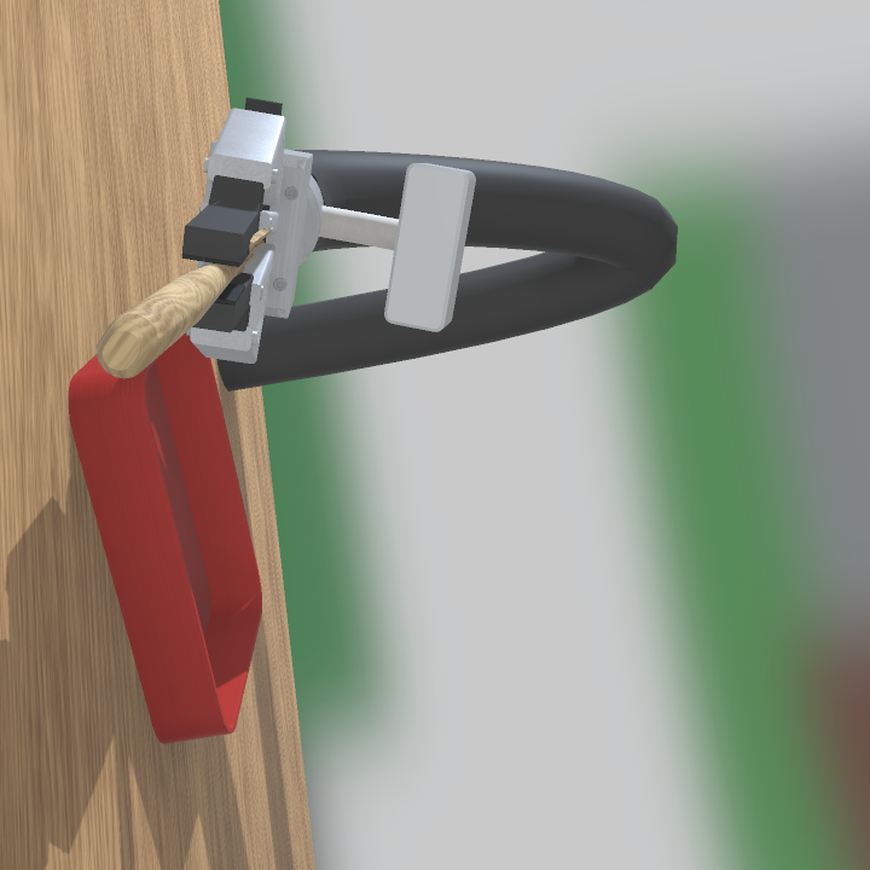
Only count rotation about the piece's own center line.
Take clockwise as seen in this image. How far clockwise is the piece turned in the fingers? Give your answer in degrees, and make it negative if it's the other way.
+28
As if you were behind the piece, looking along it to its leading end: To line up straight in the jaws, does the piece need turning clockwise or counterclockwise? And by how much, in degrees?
clockwise, 28°
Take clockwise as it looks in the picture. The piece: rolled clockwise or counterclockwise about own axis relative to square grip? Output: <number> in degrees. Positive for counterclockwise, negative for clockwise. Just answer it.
-28
